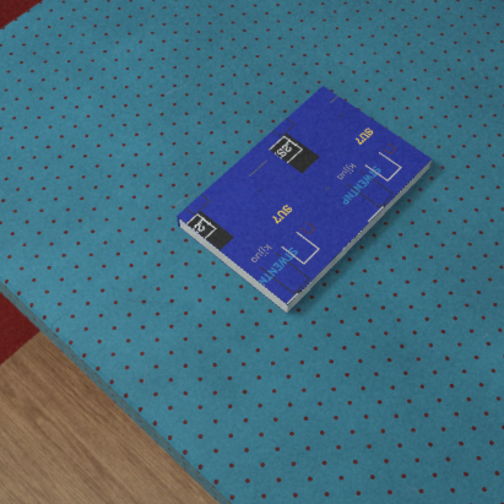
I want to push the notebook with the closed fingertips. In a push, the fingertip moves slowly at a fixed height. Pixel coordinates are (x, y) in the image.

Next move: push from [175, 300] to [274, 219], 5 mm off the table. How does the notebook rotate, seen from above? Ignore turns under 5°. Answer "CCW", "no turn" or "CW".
no turn

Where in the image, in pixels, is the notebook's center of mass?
[306, 192]

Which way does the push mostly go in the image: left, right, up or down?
right
